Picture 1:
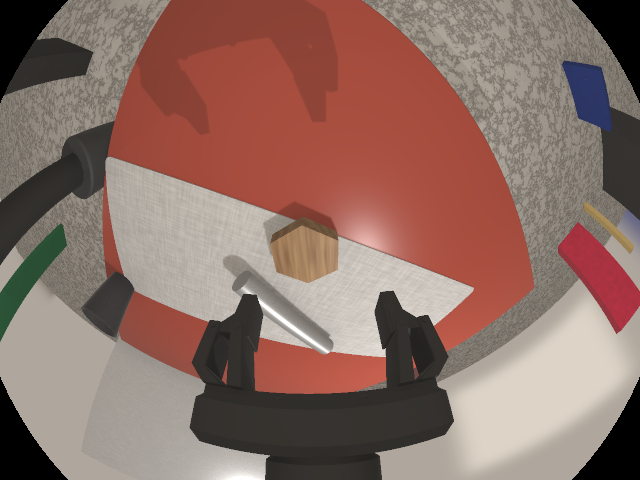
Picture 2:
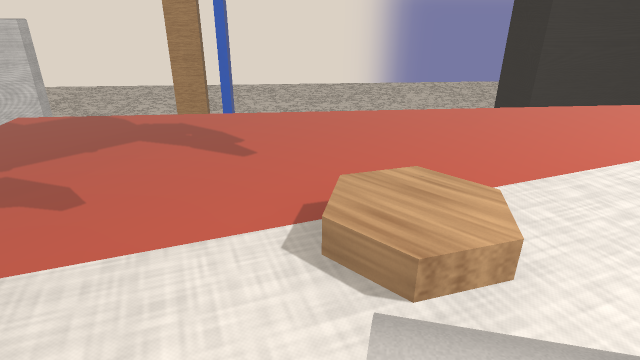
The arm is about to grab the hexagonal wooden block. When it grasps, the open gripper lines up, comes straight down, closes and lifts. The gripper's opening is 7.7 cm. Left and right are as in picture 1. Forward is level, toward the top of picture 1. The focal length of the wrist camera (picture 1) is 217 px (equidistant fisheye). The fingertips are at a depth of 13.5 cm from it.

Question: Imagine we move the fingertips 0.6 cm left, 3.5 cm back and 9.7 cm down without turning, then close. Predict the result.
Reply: A finger hits the hexagonal wooden block on the way in.

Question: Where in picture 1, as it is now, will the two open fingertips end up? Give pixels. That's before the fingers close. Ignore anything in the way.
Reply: [276, 253] and [347, 251]

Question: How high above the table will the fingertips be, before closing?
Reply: 0.7 cm
